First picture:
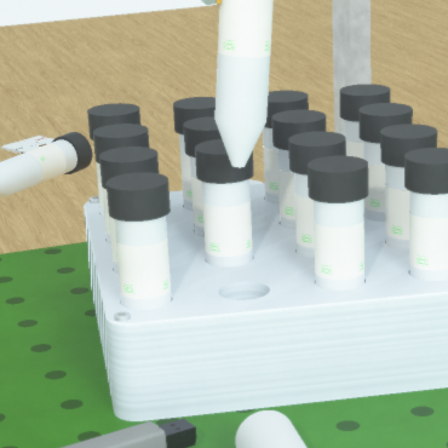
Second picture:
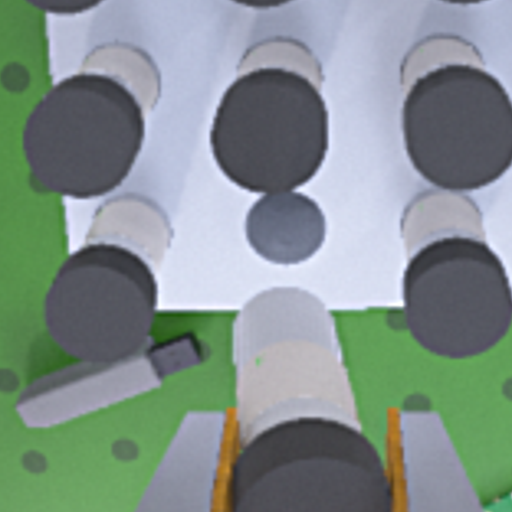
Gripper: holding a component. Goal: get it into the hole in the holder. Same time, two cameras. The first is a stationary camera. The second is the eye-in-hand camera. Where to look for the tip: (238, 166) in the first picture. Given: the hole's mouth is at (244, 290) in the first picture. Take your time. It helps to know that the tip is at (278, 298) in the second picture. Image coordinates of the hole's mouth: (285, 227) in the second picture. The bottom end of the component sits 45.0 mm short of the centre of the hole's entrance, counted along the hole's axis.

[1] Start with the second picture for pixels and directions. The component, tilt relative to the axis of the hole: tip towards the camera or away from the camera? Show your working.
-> If it were straight, the component would be seen about 26° from end-on
It's seen about 23° from end-on
Its rear end leans 26 - 23 = 3° towards the camera, so its tip points away from the camera
Answer: Away
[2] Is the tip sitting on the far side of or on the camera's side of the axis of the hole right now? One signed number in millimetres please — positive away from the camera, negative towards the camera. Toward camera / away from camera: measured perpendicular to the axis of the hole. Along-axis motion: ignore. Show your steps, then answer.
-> The second picture: tip at (278, 298), hole at (285, 227)
The first picture: tip at (238, 166), hole at (244, 290)
Let g be the gap along the axis, d the offset away from the second picture's camera, and s the offset to the right in the second picture
s ≈ 0.1 mm
In the second picture it looks 13.4 mm out along the axis: 0.38 g + 0.93 d = 13.4
In the first picture it looks 43.5 mm out along the axis: 0.93 g - 0.36 d = 43.5
Solving: g = 45.2 mm, d = -4.1 mm
Answer: -4.1
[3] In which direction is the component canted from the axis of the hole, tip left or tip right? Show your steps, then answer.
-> Tip at (278, 298)
50 mm back along its center line: (298, 423)
If it were straight, that would be at (264, 439)
The difference has a component of 31.7 px right
At about 6.63 px/mm, that's 31.7 / 6.63 = 4.8 mm
Its rear end leans asin(4.8 / 50) = 6° that way, so its tip points left
Answer: Left
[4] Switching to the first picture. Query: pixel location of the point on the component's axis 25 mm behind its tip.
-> (241, 94)
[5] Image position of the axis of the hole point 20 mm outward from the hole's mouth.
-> (241, 237)
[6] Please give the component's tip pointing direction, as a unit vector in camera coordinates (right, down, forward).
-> [-0.06, 0.94, 0.33]
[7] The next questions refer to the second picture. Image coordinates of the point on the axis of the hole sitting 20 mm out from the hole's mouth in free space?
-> (281, 263)
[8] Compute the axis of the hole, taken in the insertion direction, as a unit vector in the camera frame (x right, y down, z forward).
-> [-0.01, -0.35, 0.94]
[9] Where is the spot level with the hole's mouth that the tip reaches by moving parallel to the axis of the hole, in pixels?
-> (287, 211)
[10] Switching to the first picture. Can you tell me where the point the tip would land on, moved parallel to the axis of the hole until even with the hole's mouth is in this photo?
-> (244, 286)
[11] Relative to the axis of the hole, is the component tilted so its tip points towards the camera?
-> Yes
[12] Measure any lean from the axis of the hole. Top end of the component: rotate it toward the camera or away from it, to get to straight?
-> Toward
